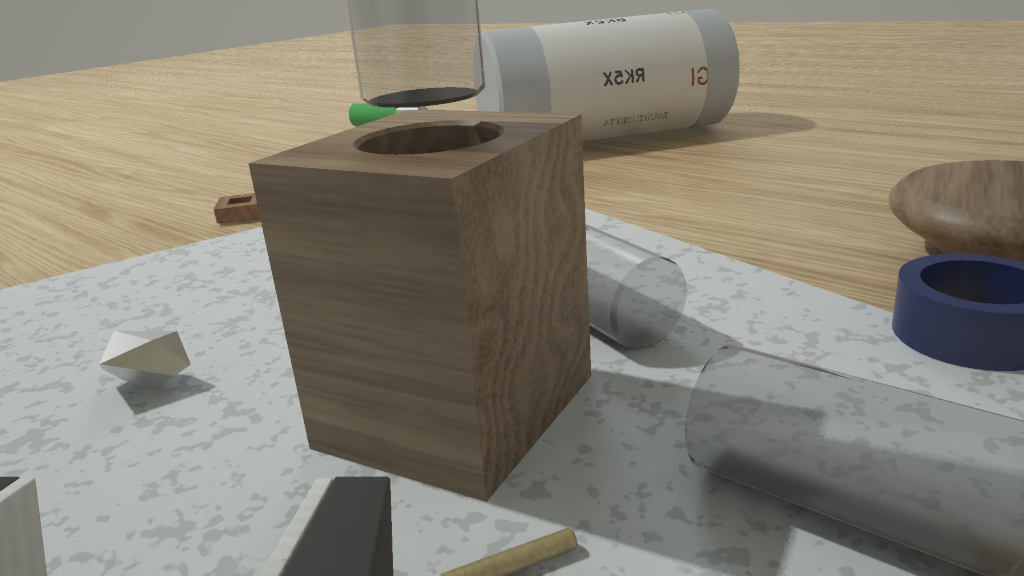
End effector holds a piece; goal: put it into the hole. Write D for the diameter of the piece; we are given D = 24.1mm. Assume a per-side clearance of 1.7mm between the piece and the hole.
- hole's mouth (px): [429, 136]
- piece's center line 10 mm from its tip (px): [417, 42]
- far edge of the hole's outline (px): [427, 122]
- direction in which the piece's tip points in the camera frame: [0.07, 0.92, 0.39]
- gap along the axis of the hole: 7.1 mm
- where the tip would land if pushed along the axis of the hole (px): [428, 133]
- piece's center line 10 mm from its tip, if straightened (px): [417, 42]
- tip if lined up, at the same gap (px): [424, 98]
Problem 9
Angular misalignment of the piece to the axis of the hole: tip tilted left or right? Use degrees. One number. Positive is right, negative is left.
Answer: 0.0
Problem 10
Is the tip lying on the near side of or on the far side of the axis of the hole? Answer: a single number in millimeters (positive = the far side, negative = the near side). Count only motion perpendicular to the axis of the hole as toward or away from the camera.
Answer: 2.5
